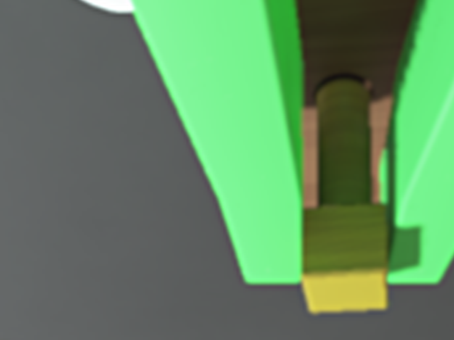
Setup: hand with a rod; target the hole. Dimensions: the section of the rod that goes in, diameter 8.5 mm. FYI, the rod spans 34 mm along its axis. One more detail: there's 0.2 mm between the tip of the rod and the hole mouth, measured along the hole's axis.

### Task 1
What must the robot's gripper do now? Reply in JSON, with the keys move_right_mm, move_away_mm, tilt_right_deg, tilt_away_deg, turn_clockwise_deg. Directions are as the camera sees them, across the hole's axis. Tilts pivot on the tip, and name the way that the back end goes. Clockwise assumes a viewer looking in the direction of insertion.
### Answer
{"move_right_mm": 0.0, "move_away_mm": 0.0, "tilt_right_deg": 0, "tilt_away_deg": 0, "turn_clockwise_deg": 0}
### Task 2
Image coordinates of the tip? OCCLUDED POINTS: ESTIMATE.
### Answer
[343, 95]
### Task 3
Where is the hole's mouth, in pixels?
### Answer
[343, 94]
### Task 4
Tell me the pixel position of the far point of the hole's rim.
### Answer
[343, 114]
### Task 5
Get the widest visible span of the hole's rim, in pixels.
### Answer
60
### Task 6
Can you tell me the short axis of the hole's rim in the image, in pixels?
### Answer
42
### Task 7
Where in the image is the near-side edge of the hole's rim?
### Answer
[342, 72]
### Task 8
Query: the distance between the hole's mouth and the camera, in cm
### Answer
13.3 cm
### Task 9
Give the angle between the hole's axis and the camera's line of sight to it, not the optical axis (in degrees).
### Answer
51
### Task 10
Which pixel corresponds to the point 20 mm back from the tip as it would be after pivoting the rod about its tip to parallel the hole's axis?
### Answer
[345, 208]
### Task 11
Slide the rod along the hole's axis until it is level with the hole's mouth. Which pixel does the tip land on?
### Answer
[343, 94]
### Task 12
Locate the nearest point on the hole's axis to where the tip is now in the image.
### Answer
[343, 95]
